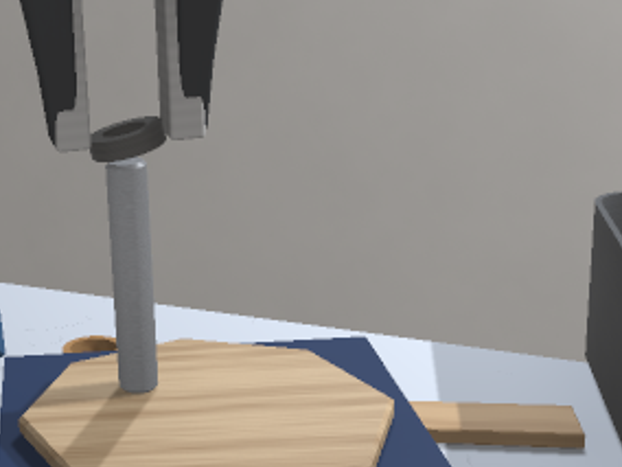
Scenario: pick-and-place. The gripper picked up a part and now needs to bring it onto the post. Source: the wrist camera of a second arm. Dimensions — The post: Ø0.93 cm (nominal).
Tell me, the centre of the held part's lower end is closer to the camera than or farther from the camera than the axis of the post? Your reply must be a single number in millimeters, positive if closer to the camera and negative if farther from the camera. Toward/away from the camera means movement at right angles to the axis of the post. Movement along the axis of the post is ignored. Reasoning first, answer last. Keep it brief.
Bottom at (129, 149), post at (125, 161)
Gap along the axis ≈ 5.2 mm
Pushed straight on, it lands at (130, 172)
Its miss has a component of 11.9 px closer to the camera
Scale that way ≈ 1.12 px/mm
Offset = 11.9 / 1.12 = 10.6 mm
Answer: 10.6
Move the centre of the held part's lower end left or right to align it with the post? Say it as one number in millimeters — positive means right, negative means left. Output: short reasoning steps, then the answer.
Bottom at (129, 149), post at (125, 161)
Gap along the axis ≈ 5.2 mm
Pushed straight on, it lands at (130, 172)
Its miss has a component of 4.0 px right
Scale that way ≈ 4.55 px/mm
Offset = 4.0 / 4.55 = 0.9 mm
Answer: -0.9
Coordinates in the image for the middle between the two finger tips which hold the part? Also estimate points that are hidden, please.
(126, 138)
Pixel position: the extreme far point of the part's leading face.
(128, 140)
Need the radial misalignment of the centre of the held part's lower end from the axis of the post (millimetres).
10.6
